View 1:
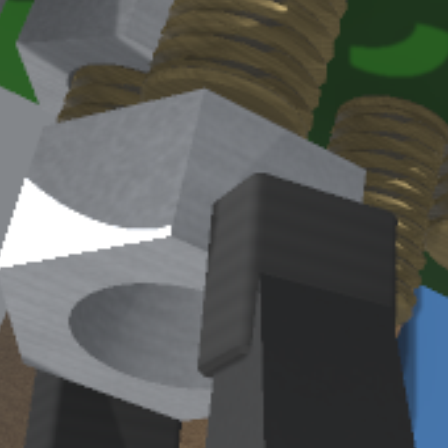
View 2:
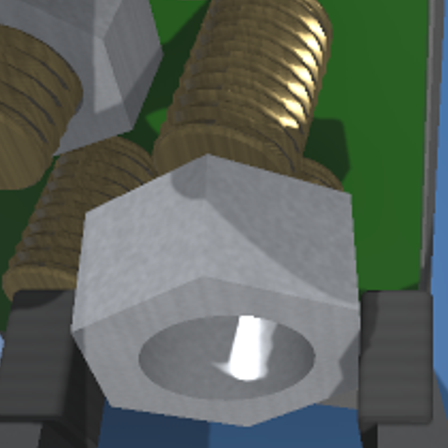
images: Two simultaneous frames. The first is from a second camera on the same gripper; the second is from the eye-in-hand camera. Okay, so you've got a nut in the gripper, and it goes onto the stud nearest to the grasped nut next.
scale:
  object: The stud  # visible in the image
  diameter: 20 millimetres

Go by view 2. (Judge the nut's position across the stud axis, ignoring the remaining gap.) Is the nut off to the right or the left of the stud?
It's off to the right.
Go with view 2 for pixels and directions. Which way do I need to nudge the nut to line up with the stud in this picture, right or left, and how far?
Left, 3.8 mm
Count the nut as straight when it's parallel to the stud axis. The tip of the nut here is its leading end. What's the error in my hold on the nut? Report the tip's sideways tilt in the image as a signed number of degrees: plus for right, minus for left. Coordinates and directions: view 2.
-13°
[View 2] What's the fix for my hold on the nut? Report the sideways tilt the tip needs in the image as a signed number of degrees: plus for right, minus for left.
13°
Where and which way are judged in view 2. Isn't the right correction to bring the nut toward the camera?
No
